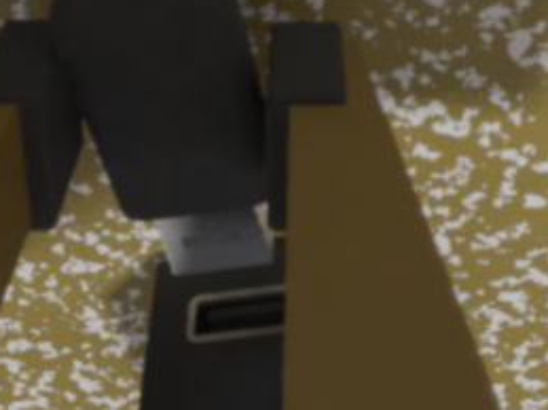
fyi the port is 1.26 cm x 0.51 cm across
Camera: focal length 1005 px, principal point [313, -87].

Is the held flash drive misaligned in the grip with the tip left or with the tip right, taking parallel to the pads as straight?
Right

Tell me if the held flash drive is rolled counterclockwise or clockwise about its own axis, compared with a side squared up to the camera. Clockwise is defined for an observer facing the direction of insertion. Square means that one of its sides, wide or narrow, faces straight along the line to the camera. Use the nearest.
Clockwise

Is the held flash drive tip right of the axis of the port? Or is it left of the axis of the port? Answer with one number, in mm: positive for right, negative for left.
0.0

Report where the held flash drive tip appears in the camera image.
[224, 254]

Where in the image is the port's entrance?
[243, 312]

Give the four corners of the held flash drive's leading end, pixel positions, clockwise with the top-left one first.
[177, 246], [273, 233], [273, 264], [174, 276]

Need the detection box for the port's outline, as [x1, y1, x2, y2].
[193, 289, 292, 336]

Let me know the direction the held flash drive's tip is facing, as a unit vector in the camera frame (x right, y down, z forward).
[0.16, 0.83, 0.53]

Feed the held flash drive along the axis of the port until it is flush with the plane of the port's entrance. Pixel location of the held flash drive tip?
[243, 312]
